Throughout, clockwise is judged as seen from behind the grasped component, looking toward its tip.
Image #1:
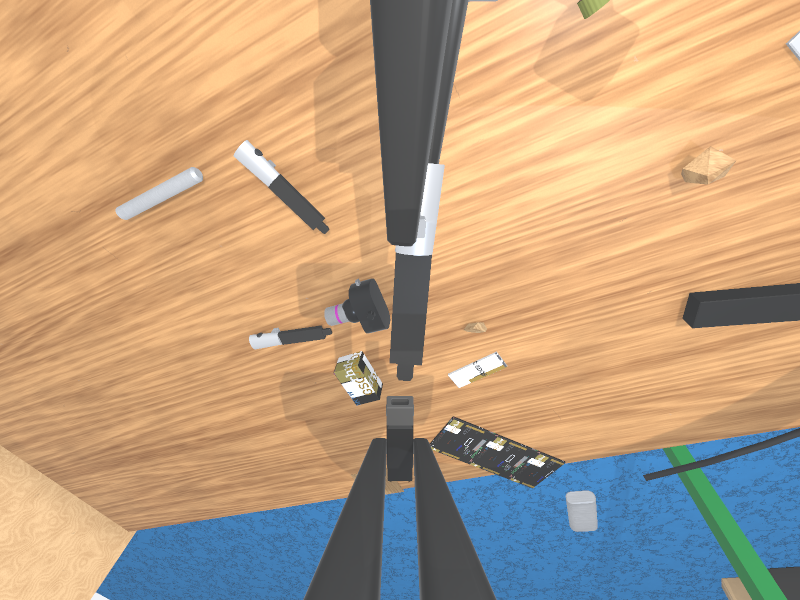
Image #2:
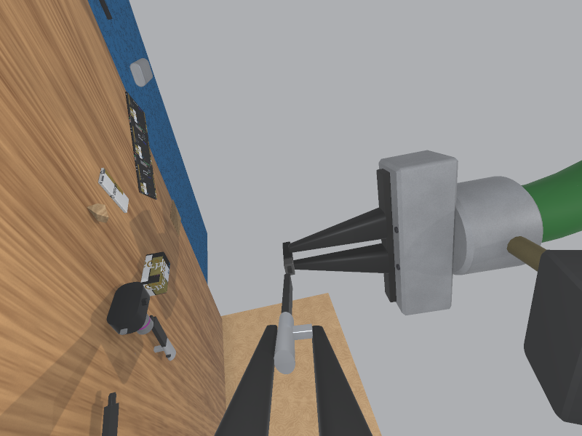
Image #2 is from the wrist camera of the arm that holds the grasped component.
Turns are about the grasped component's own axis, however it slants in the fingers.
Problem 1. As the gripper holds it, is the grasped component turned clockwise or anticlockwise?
Anticlockwise
